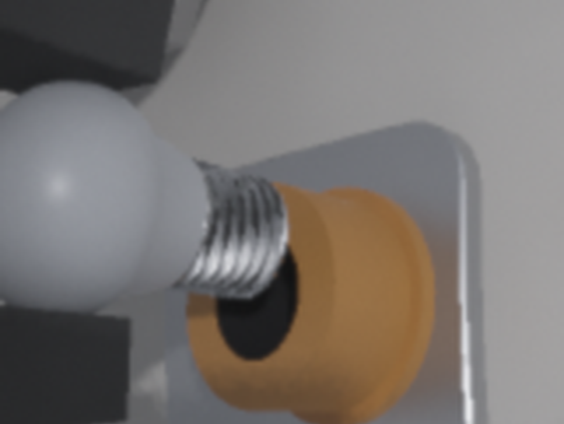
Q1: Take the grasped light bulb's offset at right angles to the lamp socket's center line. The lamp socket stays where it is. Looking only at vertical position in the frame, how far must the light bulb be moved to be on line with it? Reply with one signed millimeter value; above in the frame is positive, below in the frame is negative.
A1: -6.4 mm
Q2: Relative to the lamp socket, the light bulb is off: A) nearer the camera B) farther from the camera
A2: A
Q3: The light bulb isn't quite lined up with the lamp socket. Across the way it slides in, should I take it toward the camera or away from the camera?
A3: away
